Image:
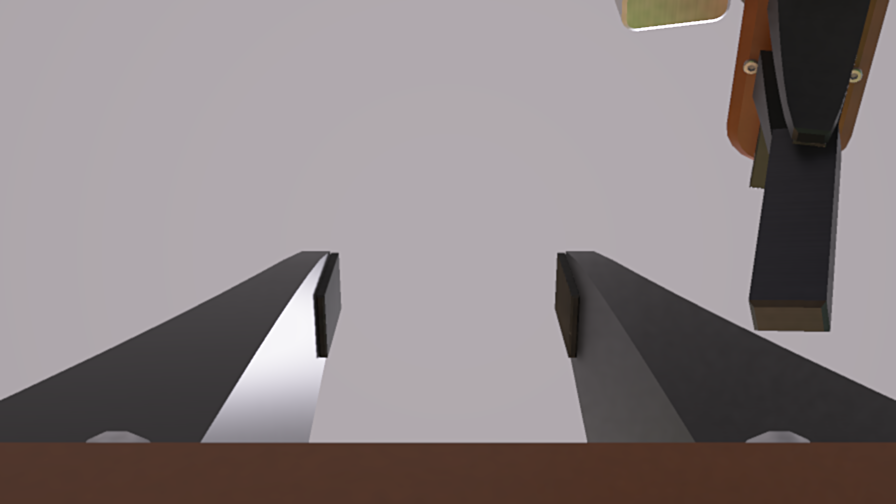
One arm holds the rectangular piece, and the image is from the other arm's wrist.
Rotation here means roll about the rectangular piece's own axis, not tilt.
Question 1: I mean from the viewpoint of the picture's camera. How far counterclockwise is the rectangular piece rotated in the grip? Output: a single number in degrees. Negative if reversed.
+15
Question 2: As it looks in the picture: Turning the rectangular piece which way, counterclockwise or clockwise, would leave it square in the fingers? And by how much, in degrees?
clockwise, 15°
